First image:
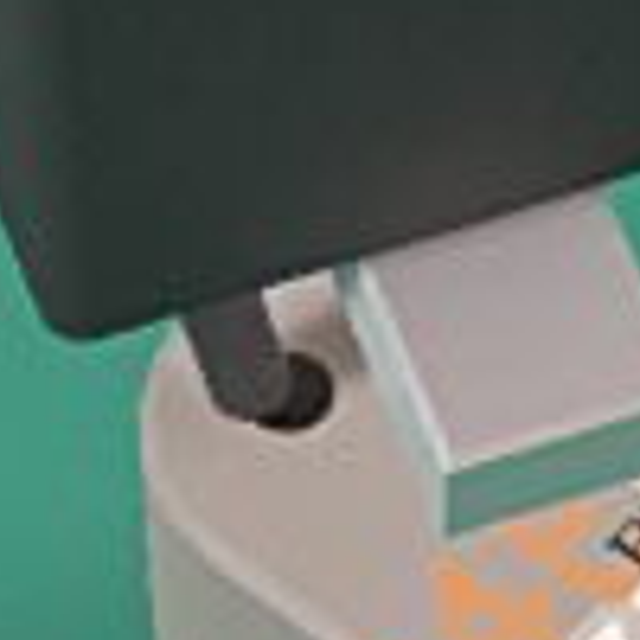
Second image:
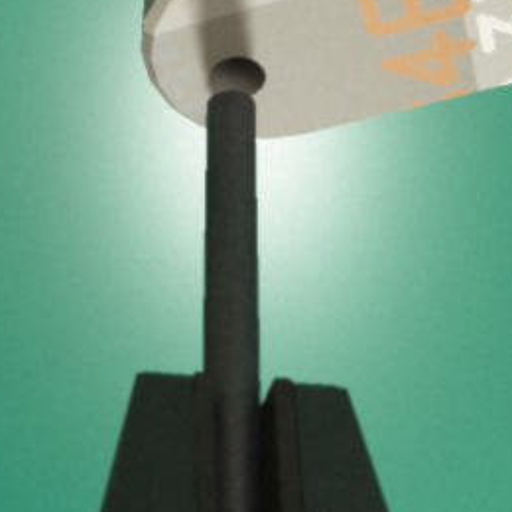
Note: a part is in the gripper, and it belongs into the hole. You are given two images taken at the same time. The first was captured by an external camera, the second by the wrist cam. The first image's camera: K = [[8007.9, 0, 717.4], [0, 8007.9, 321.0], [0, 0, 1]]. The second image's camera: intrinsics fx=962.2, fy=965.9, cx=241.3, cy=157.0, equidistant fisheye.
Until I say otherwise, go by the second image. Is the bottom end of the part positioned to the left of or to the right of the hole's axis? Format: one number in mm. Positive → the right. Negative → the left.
-0.7
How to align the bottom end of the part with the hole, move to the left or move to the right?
Right
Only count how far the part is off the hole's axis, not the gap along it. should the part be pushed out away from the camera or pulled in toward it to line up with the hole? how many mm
pulled in toward the camera, 1.8 mm
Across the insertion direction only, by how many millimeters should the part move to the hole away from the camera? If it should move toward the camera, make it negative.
-1.8 mm
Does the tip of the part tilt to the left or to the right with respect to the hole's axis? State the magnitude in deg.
2° right
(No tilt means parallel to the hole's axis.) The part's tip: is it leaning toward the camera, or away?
toward
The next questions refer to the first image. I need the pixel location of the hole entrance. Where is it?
(287, 392)
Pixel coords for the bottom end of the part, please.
(250, 384)
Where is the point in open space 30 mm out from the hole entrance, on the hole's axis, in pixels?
(273, 70)
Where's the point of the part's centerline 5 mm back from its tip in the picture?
(232, 338)
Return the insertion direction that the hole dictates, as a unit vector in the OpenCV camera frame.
[-0.02, 0.54, 0.84]
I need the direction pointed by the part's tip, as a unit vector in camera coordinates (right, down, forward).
[0.13, 0.48, 0.87]
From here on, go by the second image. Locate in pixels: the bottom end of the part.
(231, 105)
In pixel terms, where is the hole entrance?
(237, 78)
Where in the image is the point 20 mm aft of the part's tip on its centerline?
(231, 311)
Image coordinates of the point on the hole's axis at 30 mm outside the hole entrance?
(252, 374)
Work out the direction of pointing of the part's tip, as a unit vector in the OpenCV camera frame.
[-0.01, -0.83, 0.55]
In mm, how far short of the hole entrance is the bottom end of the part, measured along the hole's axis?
1.6 mm
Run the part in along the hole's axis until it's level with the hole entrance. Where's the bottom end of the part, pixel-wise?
(230, 93)
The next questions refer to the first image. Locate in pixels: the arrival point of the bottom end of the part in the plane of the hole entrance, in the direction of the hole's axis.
(251, 399)
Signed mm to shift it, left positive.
-1.9 mm
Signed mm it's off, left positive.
1.9 mm
